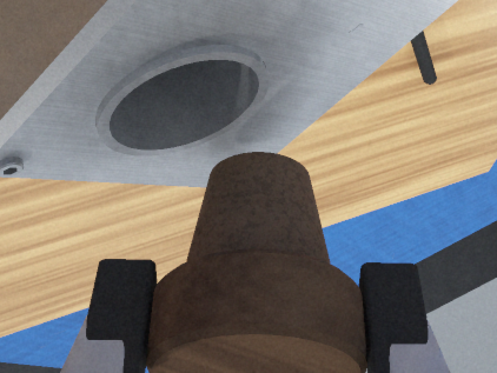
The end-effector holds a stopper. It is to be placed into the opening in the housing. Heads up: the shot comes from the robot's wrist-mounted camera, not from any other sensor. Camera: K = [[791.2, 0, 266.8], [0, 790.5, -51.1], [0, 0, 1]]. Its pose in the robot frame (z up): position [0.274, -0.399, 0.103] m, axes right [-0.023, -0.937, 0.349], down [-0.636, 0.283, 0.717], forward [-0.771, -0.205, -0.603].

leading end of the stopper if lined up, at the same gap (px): (196, 136)
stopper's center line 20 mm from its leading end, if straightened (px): (302, 289)

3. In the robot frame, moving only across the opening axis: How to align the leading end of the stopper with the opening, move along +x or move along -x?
+x
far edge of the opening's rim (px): (199, 139)

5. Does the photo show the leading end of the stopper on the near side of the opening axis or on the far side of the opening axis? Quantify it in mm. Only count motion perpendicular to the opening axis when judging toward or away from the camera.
24.5 mm to the far side

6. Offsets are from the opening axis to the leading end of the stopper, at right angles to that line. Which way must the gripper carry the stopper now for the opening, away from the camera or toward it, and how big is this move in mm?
Toward the camera, 24.5 mm.
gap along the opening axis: 5.3 mm
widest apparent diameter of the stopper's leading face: 100 px
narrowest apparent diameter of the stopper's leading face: 53 px

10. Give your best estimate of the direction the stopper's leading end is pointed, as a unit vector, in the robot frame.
[-0.13, -0.35, -0.93]
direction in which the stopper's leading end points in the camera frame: [0.01, -0.68, 0.73]
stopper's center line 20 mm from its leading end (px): (257, 292)

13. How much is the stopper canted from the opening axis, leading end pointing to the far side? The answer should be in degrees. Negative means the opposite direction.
+10
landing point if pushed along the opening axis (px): (249, 153)

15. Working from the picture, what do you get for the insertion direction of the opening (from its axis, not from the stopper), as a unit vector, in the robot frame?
[0.00, 0.00, -1.00]
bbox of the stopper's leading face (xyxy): [209, 152, 309, 205]

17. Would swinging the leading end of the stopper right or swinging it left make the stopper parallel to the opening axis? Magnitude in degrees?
20° left

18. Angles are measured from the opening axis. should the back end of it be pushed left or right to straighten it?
right
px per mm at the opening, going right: 6.5
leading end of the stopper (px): (259, 179)
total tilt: 22°
